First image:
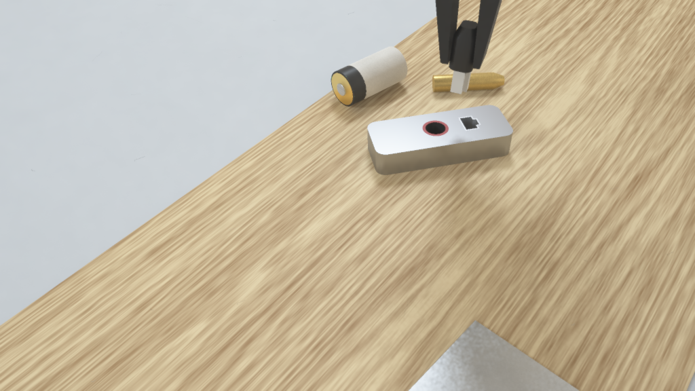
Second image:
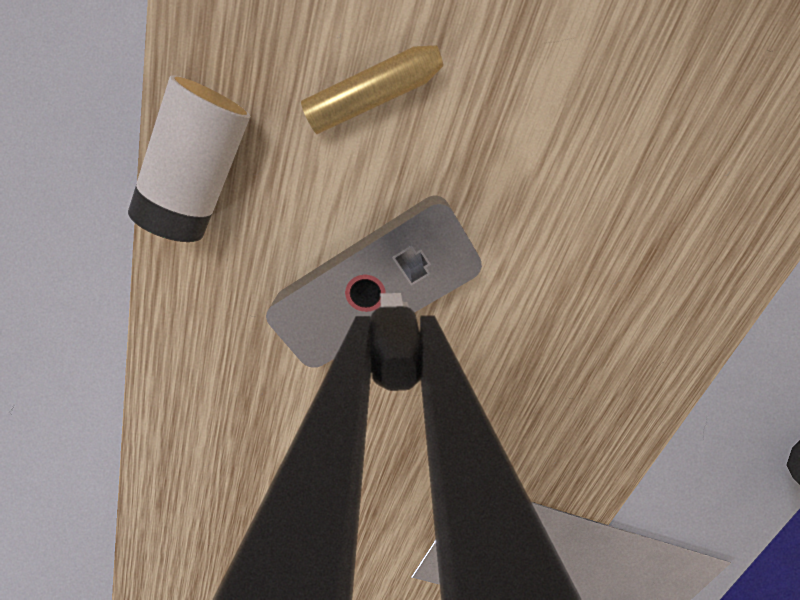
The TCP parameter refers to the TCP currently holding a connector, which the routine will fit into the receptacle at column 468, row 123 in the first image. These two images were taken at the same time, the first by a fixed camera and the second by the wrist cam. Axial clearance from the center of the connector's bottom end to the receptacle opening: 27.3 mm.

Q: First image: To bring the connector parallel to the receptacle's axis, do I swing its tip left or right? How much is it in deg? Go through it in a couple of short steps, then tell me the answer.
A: Tip at (458, 88)
30 mm back along its center line: (466, 42)
If it were straight, that would be at (462, 42)
The difference has a component of 3.3 px right
At about 1.82 px/mm, that's 3.3 / 1.82 = 1.8 mm
Its rear end leans asin(1.8 / 30) = 3° that way, so its tip points left
Answer: 3 degrees right
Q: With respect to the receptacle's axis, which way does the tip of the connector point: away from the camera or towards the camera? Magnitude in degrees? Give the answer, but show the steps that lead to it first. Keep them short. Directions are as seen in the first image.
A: If it were straight, the connector would be seen about 57° from end-on
It's seen about 59° from end-on
Its rear end leans 59 - 57 = 2° away from the camera, so its tip points towards the camera
Answer: 2 degrees towards
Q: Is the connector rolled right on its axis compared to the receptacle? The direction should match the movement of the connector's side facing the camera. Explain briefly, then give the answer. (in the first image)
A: Across its tip, its midline runs from (450, 86) to (465, 89)
Matched to the receptacle, that would run from (450, 88) to (465, 87)
So it's rolled about 33° left
Answer: no
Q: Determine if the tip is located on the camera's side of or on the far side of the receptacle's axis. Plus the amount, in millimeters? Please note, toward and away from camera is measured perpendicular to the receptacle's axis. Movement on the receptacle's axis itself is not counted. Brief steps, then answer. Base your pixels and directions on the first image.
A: The first image: tip at (458, 88), receptacle at (468, 123)
The second image: tip at (390, 309), receptacle at (411, 265)
Let g be the gap along the axis, d the offset away from the first image's camera, and s the offset to the right in the first image
s ≈ -8.6 mm
In the first image it looks 19.7 mm out along the axis: 0.81 g + 0.58 d + 0.01 s = 19.7
In the second image it looks 13.6 mm out along the axis: 0.34 g - 0.94 d - 0.05 s = 13.6
Solving: g = 27.4 mm, d = -4.1 mm
Answer: 4.1 mm to the camera's side
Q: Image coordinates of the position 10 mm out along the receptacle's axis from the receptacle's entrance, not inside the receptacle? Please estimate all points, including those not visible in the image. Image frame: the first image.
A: (470, 109)
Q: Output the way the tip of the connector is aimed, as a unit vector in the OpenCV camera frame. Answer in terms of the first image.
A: [-0.02, 0.74, 0.67]
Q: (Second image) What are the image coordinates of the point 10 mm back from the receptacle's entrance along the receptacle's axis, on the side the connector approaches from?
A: (412, 275)
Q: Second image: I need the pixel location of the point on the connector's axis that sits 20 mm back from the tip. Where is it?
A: (394, 336)
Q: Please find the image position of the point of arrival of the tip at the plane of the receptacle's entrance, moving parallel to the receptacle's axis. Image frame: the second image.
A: (391, 279)
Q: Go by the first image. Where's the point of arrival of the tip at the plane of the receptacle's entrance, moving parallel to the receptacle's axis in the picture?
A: (454, 125)
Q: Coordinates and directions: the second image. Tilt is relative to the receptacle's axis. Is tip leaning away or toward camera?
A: away
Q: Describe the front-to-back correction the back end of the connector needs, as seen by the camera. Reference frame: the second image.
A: Leaning away from the camera
